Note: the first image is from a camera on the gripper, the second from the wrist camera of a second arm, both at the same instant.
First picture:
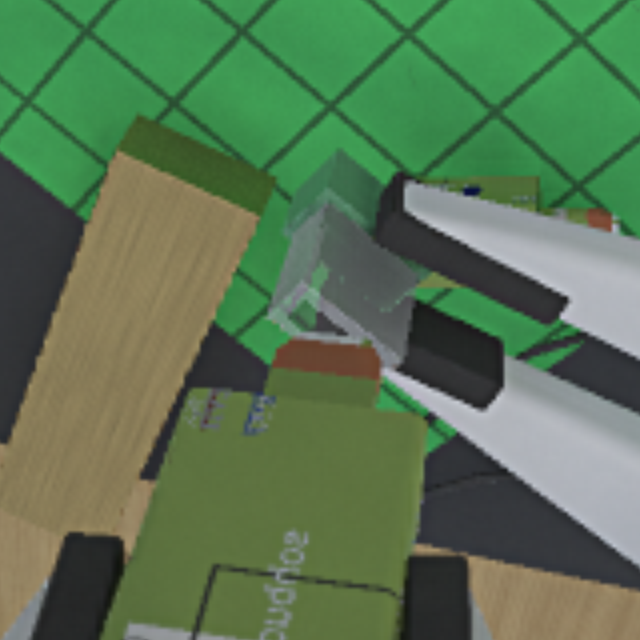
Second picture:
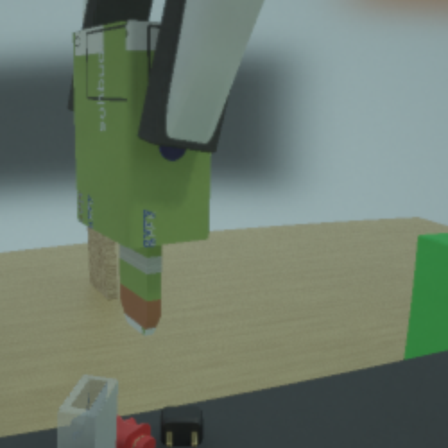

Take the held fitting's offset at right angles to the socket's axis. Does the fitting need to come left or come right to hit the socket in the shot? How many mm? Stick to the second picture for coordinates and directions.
Left, 11 mm
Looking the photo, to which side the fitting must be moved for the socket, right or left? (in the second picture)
Left
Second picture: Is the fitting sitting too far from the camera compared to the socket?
Yes
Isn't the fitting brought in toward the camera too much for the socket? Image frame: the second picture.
No
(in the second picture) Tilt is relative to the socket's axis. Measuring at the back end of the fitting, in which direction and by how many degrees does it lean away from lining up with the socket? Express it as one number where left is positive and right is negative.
+3°
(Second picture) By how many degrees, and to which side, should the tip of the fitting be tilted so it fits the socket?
3° to the left
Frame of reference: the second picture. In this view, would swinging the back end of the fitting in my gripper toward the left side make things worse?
Yes
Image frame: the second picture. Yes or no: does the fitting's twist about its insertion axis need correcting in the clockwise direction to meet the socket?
Yes
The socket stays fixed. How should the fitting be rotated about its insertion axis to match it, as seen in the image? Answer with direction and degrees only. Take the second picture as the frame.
clockwise 38 degrees
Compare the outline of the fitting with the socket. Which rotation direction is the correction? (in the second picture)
Clockwise
